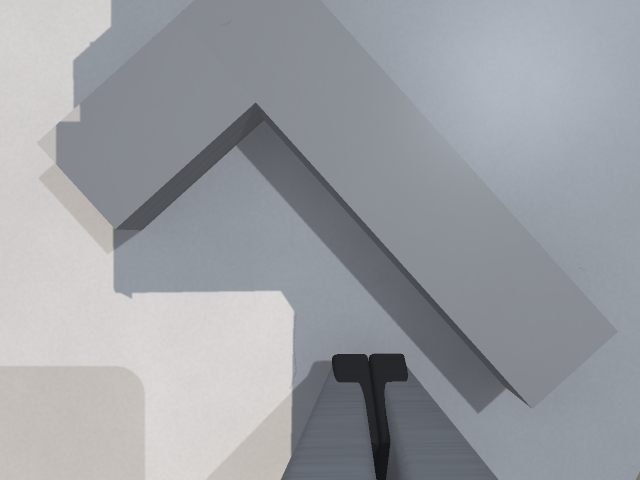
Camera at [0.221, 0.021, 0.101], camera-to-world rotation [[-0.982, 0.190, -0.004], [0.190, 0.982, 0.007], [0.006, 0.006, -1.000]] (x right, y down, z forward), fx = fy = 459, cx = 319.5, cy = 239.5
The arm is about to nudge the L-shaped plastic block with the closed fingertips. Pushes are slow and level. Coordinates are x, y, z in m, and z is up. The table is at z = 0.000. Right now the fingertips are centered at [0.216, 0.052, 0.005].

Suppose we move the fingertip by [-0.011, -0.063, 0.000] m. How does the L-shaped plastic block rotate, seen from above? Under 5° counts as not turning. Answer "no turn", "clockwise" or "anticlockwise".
anticlockwise
